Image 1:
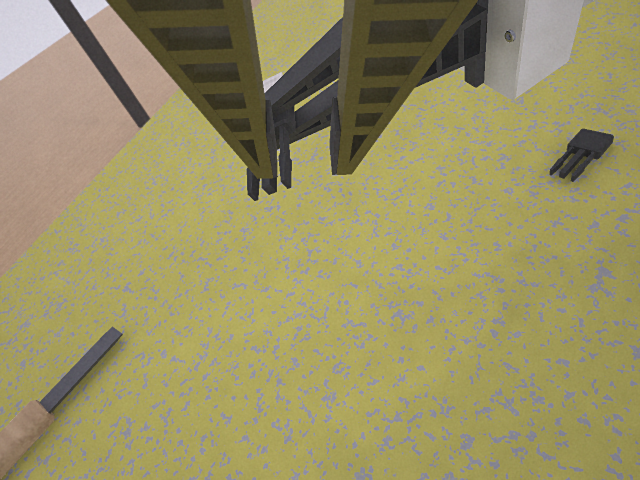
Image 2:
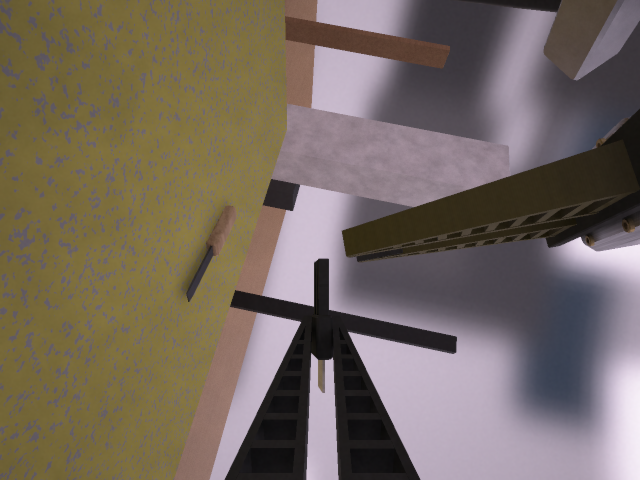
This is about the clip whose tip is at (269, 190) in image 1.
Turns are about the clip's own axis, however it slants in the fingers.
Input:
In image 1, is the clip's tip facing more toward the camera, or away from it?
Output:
Toward
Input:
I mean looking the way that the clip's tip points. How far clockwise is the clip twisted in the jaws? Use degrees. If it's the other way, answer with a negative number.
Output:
9.2
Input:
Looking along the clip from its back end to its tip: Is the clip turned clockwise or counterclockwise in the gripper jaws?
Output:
Clockwise
